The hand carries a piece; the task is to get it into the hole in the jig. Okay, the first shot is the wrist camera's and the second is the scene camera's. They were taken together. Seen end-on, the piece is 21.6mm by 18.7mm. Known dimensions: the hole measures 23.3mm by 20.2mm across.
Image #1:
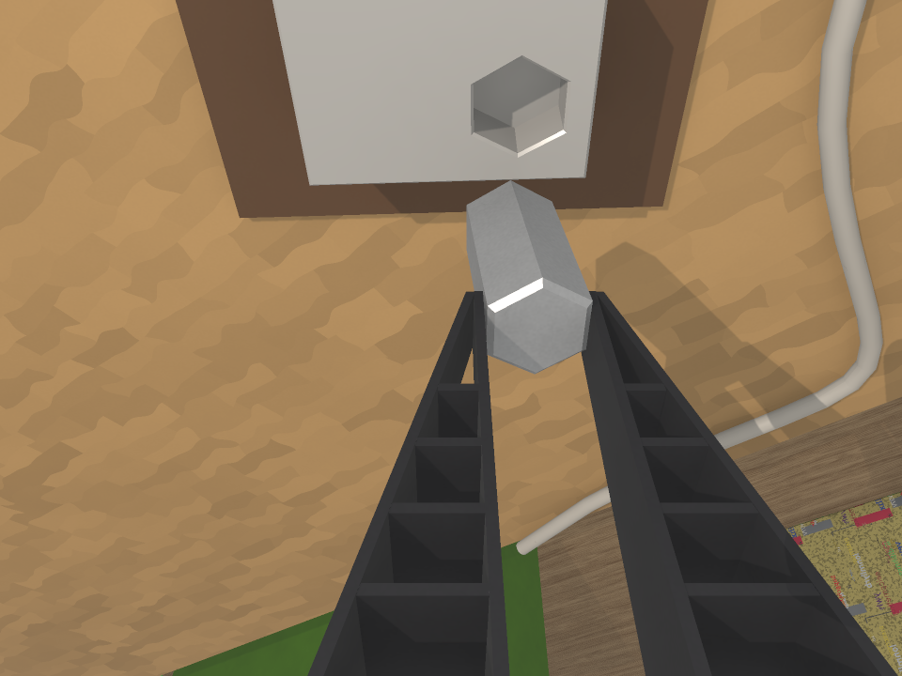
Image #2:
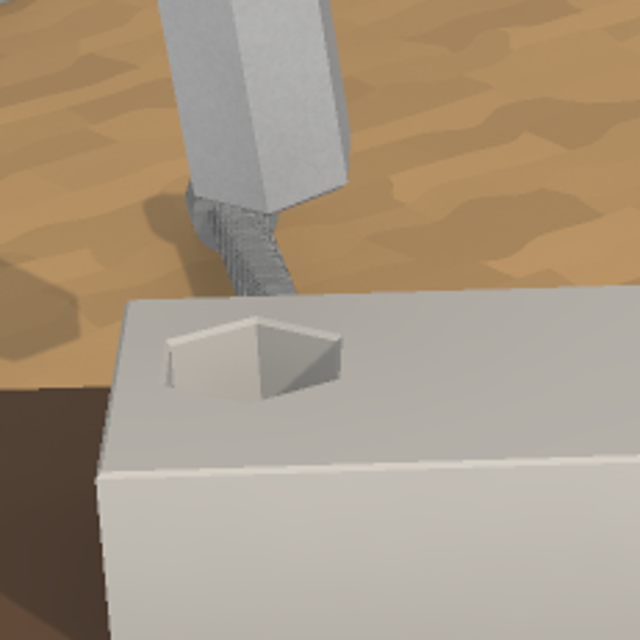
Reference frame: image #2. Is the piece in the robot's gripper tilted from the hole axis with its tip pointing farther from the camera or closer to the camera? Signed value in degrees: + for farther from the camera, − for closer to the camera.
9.8
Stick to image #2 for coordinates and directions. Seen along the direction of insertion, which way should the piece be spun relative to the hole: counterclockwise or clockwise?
It should be spun counterclockwise.
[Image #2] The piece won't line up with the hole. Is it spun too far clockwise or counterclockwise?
It's spun 1.8° too far clockwise.
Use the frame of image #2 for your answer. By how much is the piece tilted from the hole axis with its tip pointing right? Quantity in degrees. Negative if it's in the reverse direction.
5.0
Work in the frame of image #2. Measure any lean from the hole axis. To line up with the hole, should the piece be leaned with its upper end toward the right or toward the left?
Its upper end should be leaned toward the right.
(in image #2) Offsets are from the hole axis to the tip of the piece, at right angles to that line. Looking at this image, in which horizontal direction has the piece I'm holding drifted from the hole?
To the right.
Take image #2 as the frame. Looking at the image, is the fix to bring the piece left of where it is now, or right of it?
The fix is to bring it left.
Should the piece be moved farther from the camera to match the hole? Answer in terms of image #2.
No
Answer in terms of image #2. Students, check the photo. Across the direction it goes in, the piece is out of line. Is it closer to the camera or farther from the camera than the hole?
Farther
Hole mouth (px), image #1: (519, 109)
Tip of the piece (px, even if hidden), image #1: (507, 222)
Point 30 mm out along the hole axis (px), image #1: (530, 190)
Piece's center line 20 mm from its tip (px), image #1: (521, 269)
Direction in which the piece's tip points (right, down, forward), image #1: [-0.07, -0.60, 0.80]
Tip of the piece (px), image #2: (274, 173)
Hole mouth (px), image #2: (251, 359)
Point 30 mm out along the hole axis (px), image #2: (234, 126)
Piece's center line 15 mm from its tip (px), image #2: (256, 67)
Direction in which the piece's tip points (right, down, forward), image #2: [0.07, 0.75, 0.65]
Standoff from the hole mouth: 16.3 mm
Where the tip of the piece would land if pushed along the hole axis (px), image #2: (282, 295)
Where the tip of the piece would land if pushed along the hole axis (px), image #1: (503, 179)
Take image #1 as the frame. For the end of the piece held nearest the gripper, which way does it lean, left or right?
right
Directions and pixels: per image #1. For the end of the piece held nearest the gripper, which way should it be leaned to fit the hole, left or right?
left
